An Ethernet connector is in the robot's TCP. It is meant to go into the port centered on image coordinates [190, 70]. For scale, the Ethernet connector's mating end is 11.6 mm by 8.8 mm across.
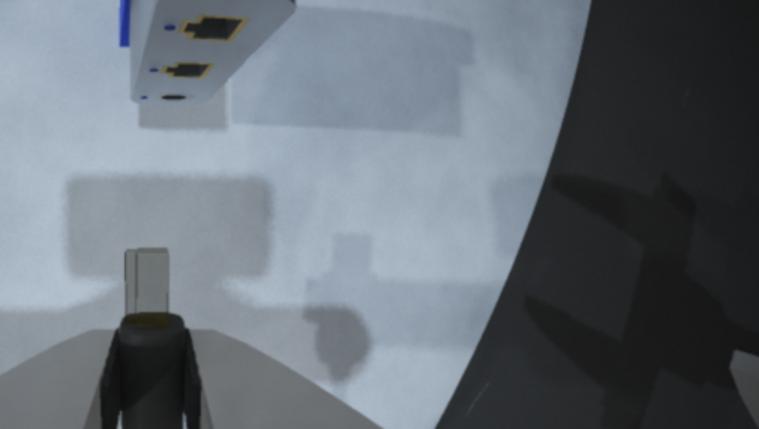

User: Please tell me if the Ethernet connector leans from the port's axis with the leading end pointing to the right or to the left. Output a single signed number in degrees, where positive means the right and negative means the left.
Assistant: 1
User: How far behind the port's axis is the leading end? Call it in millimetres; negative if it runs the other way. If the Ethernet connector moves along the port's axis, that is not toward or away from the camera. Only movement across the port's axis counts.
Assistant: -14.2
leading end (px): (152, 250)
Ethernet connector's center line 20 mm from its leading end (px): (152, 344)
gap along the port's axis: 41.4 mm
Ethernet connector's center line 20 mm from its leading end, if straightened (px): (153, 345)
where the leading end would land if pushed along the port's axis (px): (150, 53)
